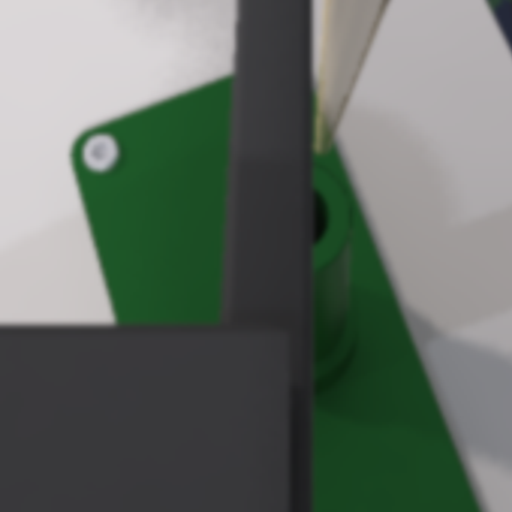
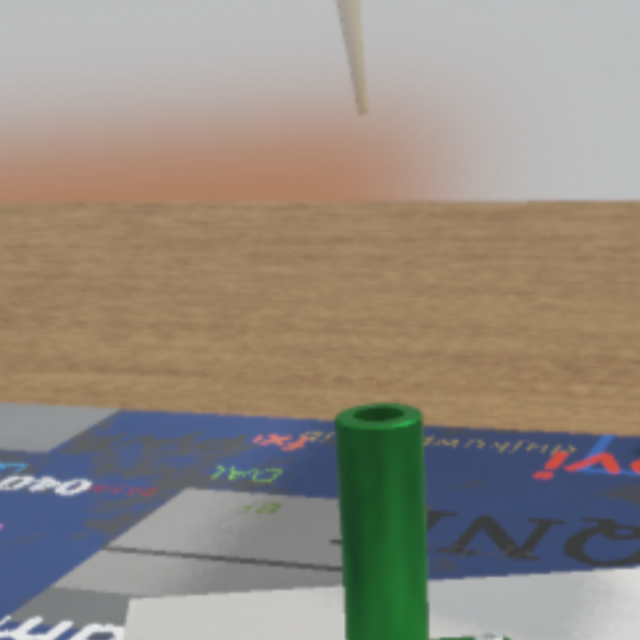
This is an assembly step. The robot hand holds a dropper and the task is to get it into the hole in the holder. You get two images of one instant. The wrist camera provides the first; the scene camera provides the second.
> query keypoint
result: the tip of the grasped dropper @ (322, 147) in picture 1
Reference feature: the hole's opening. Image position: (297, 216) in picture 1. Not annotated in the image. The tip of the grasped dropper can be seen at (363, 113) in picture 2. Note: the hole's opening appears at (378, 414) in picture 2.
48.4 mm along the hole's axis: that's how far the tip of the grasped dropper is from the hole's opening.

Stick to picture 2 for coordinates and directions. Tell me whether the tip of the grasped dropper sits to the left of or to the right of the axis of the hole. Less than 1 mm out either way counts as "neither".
neither

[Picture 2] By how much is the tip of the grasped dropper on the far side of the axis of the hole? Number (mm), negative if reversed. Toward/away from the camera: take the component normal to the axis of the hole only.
8

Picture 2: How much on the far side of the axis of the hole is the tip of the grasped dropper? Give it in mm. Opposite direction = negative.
8

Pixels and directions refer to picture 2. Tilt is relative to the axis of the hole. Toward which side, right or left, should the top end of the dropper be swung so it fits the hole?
right
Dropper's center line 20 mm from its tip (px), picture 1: (340, 67)
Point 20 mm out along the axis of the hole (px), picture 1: (296, 165)
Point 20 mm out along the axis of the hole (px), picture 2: (374, 296)
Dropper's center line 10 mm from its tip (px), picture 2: (354, 49)
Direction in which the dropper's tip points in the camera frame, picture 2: [0.16, 0.91, 0.39]
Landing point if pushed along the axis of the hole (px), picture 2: (374, 401)
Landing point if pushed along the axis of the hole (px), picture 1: (320, 276)

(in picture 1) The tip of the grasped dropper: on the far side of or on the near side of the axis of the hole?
Near side

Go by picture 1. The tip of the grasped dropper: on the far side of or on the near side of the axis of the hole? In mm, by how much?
8 mm to the near side
